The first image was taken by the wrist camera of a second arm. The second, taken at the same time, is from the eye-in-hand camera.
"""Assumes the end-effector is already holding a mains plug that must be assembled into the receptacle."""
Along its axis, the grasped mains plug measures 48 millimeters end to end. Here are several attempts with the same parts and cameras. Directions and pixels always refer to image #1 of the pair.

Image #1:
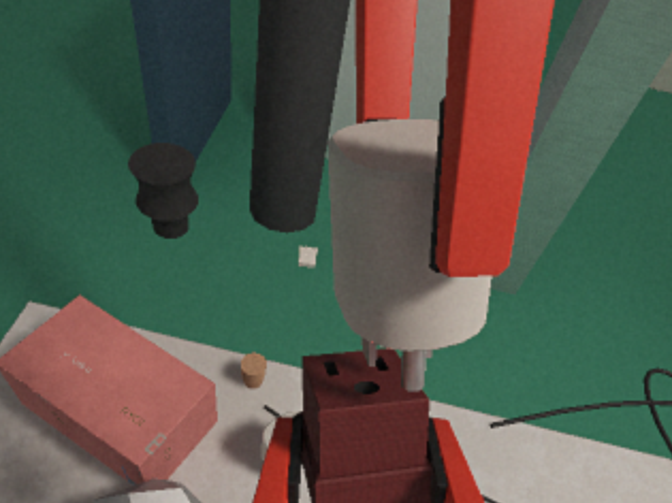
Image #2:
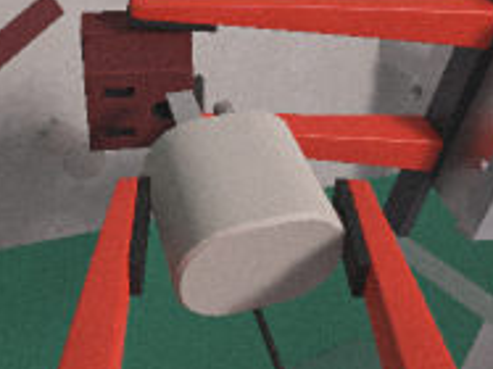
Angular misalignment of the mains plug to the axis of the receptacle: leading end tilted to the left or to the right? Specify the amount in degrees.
right, 1°
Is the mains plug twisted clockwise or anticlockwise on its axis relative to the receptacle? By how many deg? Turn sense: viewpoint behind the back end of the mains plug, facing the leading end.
0°
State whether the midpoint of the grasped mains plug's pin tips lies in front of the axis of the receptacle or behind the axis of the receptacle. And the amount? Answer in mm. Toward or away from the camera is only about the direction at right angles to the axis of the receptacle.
in front, 12.0 mm
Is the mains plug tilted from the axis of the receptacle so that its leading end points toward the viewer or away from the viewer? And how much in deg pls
away, 10°
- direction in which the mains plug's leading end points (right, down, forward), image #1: [0.04, 0.84, 0.54]

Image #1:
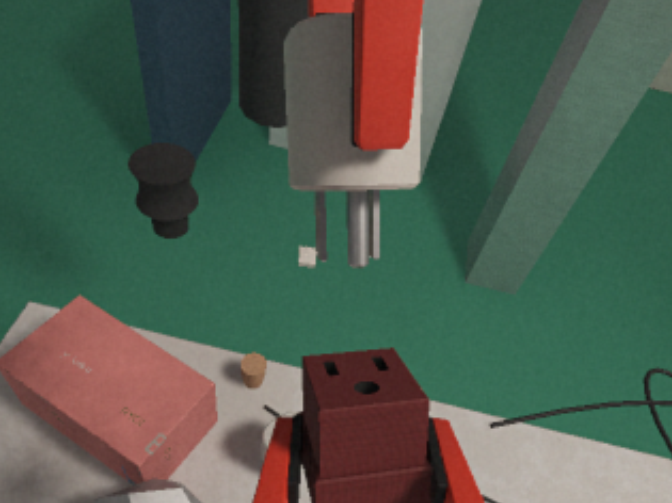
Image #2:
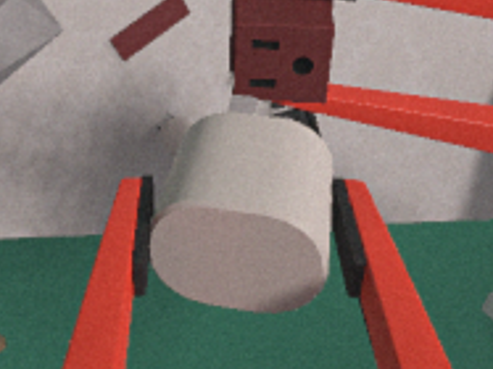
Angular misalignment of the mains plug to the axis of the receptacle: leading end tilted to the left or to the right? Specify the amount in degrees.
right, 1°
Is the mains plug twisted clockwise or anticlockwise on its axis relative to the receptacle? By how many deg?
0°
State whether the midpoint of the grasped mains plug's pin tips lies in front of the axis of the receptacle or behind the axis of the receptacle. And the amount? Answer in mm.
behind, 5.2 mm
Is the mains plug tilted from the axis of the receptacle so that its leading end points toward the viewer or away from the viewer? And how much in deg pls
toward, 8°
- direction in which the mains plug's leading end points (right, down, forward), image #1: [0.02, 0.97, 0.26]

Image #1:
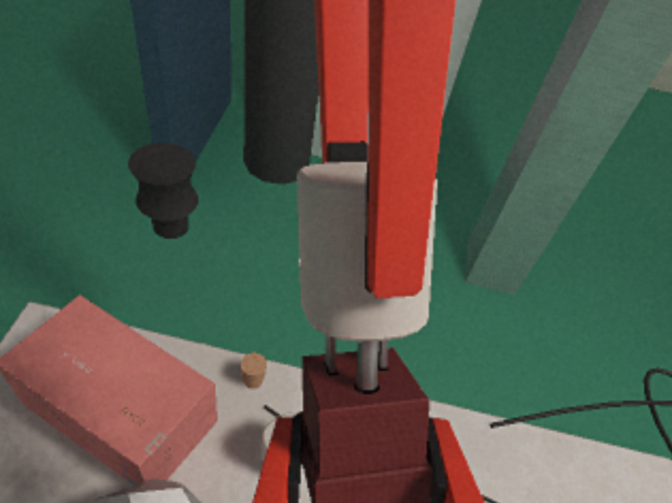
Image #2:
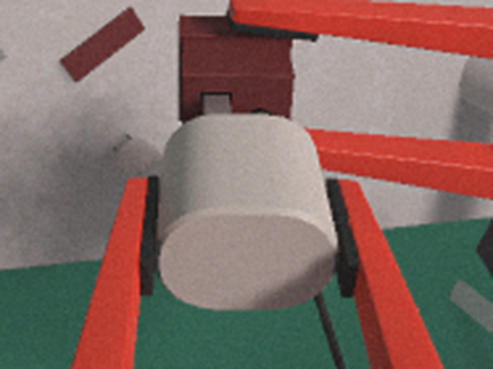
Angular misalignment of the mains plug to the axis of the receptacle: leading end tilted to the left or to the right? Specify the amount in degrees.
0°
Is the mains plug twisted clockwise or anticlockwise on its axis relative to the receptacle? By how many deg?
0°
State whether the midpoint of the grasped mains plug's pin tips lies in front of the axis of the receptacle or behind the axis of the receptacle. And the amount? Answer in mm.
0.0 mm
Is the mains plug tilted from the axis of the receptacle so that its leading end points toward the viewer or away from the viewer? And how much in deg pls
0°
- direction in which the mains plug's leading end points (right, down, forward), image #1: [0.00, 0.92, 0.39]
